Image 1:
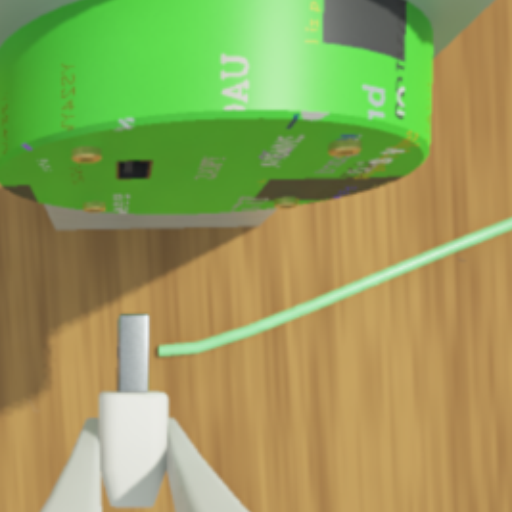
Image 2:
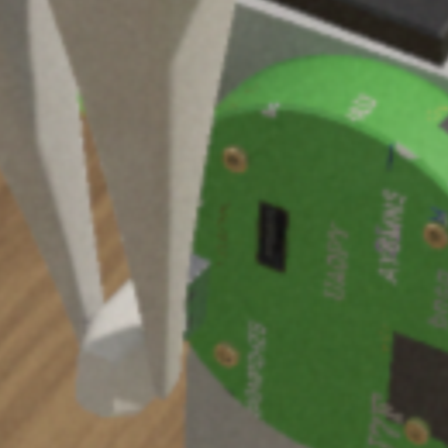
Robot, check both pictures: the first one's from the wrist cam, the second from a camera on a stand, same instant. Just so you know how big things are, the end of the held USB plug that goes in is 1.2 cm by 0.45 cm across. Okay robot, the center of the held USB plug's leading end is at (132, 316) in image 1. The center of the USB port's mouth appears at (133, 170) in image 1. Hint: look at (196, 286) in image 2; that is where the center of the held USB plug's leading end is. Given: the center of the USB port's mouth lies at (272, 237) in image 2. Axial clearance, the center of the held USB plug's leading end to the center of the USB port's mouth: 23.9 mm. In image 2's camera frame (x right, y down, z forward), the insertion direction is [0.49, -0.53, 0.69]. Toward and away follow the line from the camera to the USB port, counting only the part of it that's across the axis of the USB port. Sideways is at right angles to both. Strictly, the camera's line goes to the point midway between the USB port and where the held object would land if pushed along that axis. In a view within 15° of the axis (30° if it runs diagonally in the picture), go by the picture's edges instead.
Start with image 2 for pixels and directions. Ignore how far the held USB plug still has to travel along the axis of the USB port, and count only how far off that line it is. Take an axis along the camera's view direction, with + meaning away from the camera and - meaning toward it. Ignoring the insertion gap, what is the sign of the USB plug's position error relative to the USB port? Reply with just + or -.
-

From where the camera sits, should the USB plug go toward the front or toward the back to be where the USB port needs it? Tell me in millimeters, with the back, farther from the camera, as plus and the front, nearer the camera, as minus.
+4 mm

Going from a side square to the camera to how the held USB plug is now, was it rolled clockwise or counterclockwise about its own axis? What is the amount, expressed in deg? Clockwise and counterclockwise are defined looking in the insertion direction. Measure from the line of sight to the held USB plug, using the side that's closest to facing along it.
Counterclockwise, 31.0°
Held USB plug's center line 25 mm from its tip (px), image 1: (131, 474)
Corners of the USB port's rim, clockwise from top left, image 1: (119, 161), (150, 160), (147, 178), (119, 178)
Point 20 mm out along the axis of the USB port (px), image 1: (133, 294)
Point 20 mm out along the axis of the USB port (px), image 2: (209, 300)
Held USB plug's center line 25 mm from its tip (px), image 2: (111, 369)
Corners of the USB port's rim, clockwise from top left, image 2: (261, 202), (286, 211), (283, 271), (258, 261)
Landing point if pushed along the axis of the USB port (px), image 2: (272, 210)
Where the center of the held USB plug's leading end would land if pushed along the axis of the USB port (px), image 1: (133, 162)
